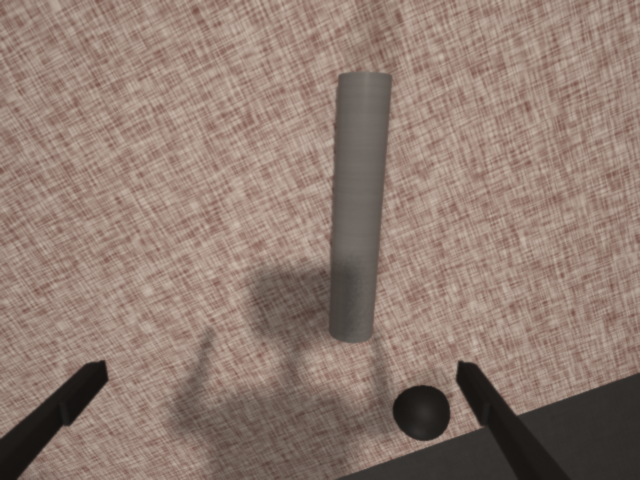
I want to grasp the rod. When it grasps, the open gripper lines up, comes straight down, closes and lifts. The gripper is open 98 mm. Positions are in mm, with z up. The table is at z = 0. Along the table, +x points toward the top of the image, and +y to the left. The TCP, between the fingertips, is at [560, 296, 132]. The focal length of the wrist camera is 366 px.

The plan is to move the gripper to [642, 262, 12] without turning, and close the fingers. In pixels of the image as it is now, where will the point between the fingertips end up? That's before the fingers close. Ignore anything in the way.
[363, 97]

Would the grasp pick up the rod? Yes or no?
Yes
